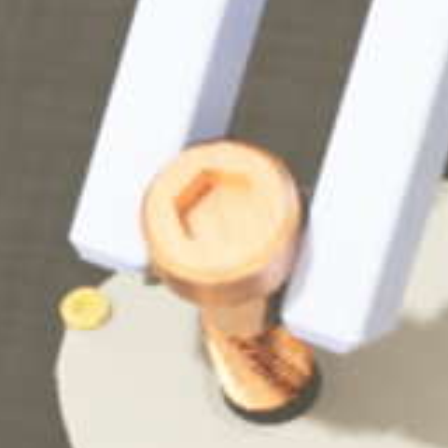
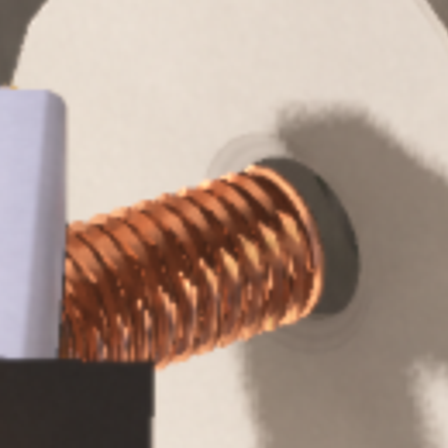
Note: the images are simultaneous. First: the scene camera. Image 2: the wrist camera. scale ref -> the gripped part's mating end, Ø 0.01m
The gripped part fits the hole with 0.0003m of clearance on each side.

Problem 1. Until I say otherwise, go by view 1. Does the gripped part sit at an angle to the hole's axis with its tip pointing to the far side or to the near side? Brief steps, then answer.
If it were straight, the gripped part would be seen about 34° from end-on
It's seen about 26° from end-on
Its rear end leans 34 - 26 = 8° to the near side, so its tip points to the far side
=> Far side

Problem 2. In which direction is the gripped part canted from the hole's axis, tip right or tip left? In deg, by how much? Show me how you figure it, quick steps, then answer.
Tip at (266, 368)
30 mm back along its center line: (227, 240)
If it were straight, that would be at (250, 200)
The difference has a component of 26.6 px left
At about 10.2 px/mm, that's 26.6 / 10.2 = 2.6 mm
Its rear end leans asin(2.6 / 30) = 5° that way, so its tip points right
=> 5 deg right

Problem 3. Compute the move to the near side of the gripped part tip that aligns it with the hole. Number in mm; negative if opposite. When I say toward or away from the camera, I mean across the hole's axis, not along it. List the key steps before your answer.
View 1: tip at (266, 368), hole at (271, 378)
View 2: tip at (279, 241), hole at (284, 244)
Let g be the gap along the axis, d the offset away from view 1's camera, and s the offset to the right in view 1
s ≈ -0.4 mm
In view 1 it looks 1.1 mm out along the axis: 0.55 g + 0.83 d = 1.1
In view 2 it looks 0.2 mm out along the axis: 0.77 g - 0.63 d + 0.11 s = 0.2
Solving: g = 0.9 mm, d = 0.7 mm
=> 0.7
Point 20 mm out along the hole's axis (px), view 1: (260, 269)
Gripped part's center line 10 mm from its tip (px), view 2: (144, 287)
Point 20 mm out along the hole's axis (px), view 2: (41, 362)
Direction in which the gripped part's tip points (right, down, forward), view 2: [0.84, -0.30, 0.46]
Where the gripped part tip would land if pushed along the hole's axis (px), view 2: (290, 236)
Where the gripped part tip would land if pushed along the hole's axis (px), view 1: (266, 372)
